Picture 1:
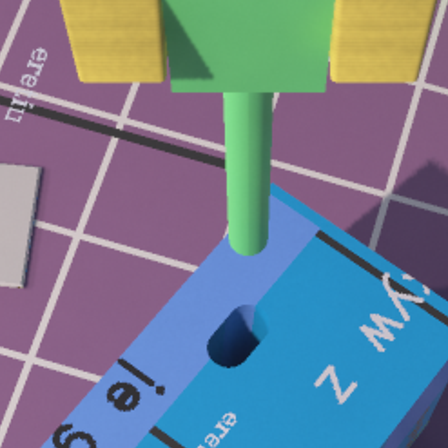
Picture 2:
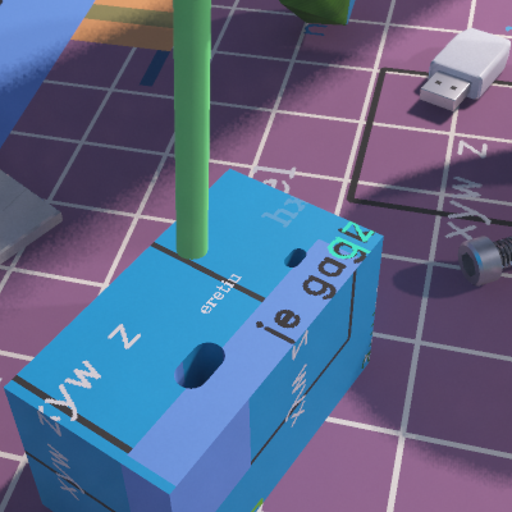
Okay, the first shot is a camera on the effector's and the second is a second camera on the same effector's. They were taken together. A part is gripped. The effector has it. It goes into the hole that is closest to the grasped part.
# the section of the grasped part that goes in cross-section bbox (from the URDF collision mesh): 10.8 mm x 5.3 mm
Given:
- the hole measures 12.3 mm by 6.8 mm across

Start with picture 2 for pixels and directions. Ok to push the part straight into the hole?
Not yet. Swing the part's back end 4° left and 7° towards the camera, pivoting on its tip. Turn it 37° clockwise, as seen from its back end. Shift the part 0.6 mm left. Then slide it straight in.
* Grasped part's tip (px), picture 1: [248, 218]
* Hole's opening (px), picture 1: [238, 335]
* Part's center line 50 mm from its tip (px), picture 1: [248, 23]
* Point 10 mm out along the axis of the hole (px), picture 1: [242, 307]
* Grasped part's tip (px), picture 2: [191, 239]
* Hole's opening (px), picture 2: [199, 365]
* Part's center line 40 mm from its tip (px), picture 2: [191, 22]
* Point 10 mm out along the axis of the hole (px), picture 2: [196, 333]
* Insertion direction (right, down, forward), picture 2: [0.06, 0.70, 0.71]
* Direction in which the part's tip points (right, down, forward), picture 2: [0.00, 0.79, 0.62]
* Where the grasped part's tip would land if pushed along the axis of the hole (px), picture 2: [203, 366]
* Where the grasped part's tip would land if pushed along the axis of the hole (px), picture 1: [234, 333]
